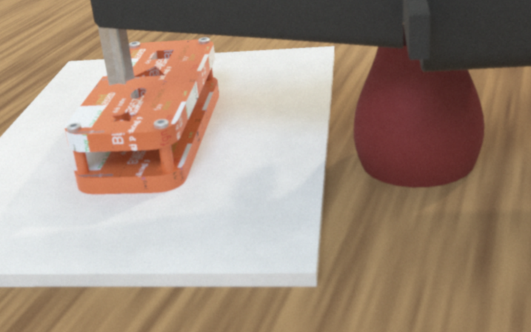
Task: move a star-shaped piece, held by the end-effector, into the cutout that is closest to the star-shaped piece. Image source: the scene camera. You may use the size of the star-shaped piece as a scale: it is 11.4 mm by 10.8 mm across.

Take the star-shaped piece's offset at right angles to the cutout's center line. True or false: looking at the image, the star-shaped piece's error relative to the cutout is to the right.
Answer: True
